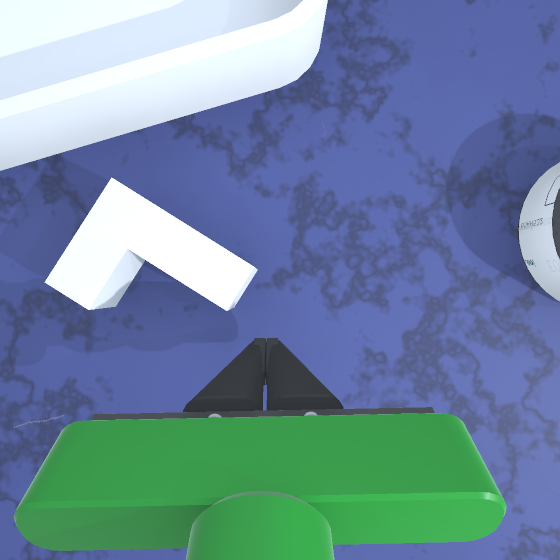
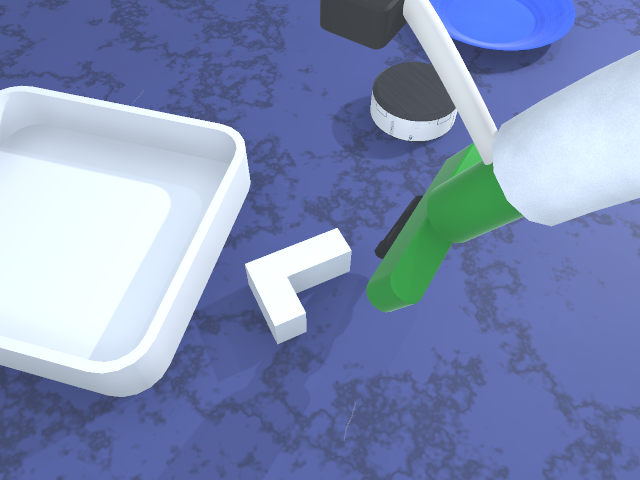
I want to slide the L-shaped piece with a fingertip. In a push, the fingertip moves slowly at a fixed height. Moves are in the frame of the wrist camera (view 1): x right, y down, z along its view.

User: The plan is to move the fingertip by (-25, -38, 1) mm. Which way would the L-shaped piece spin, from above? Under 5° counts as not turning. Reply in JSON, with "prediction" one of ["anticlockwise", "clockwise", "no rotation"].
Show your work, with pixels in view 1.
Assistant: The push goes from (266, 344) to (215, 266).
In view 1, it goes mostly up.
The center of mass is at (154, 253). Projected to the push's height, it's at (150, 252).
The push's line passes right of the center of mass.
Pushing up, right of the center of mass, turns it counterclockwise.
Answer: {"prediction": "anticlockwise"}
